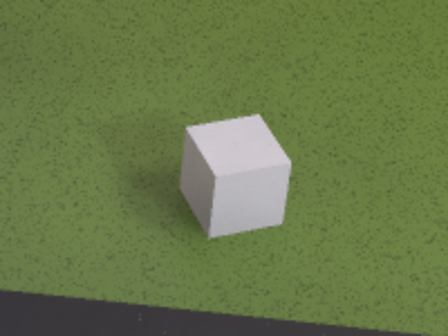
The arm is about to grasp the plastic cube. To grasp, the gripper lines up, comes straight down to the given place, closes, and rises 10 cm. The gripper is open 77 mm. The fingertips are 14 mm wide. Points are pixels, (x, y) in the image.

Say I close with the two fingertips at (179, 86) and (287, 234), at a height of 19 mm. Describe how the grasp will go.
It's held firmly, and lifts cleanly.
